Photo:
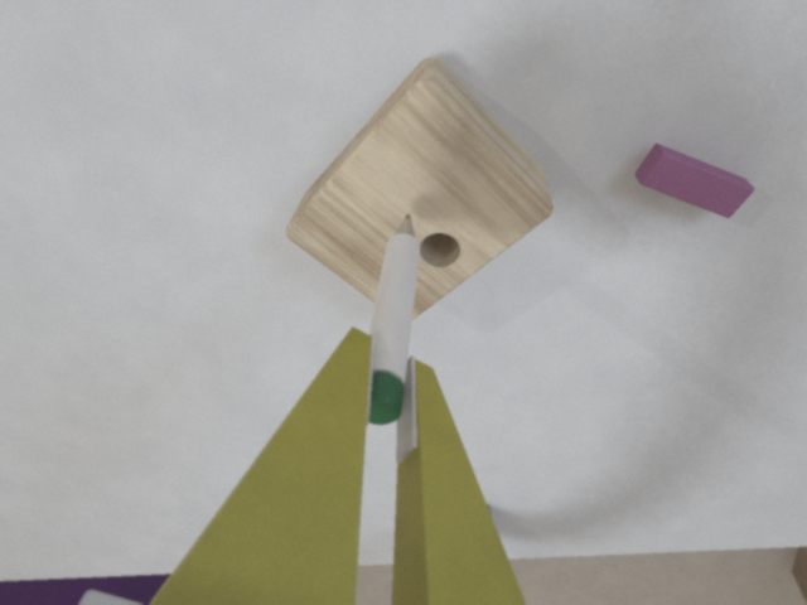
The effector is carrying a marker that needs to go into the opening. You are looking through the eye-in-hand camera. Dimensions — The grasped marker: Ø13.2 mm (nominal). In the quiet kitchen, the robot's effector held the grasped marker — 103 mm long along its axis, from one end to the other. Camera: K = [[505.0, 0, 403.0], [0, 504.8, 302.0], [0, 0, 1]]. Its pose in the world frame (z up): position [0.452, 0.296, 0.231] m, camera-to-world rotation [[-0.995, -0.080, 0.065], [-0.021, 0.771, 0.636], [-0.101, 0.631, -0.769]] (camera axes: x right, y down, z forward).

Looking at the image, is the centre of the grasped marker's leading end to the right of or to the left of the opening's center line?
left
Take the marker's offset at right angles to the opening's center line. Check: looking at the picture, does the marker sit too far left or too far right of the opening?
Too far left
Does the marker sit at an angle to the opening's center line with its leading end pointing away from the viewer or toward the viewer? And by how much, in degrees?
toward, 2°
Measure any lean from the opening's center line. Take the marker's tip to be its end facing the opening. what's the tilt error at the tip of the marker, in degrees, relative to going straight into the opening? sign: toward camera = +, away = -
+2°
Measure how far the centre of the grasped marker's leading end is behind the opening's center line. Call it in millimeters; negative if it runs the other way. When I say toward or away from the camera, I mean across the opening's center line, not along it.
-21.1
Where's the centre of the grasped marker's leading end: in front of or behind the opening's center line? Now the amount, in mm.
in front, 21.1 mm
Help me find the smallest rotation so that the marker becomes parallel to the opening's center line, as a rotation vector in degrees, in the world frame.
[2, 1, 0]
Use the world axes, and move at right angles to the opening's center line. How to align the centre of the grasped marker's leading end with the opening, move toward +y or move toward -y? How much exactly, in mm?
+y, 22.1 mm
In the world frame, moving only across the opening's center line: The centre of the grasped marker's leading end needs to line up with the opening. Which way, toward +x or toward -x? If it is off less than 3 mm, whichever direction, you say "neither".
-x
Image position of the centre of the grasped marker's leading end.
(408, 214)
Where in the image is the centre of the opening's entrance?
(439, 252)
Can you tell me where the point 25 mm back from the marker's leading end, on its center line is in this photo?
(403, 248)
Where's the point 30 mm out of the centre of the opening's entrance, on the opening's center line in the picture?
(436, 291)
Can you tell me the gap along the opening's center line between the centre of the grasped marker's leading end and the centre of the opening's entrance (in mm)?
6.7 mm
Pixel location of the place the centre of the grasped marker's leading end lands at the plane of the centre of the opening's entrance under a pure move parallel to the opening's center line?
(409, 207)
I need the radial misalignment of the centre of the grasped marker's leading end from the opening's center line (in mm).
26.5 mm
